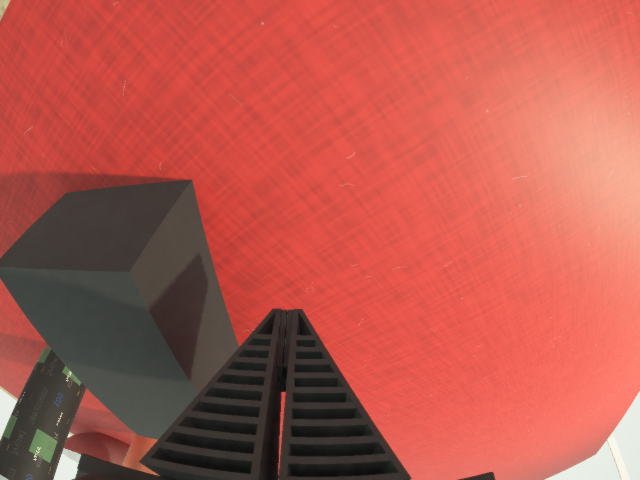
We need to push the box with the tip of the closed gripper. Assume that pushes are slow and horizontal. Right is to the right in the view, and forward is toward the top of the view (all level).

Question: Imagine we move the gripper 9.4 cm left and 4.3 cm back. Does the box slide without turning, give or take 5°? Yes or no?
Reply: Yes
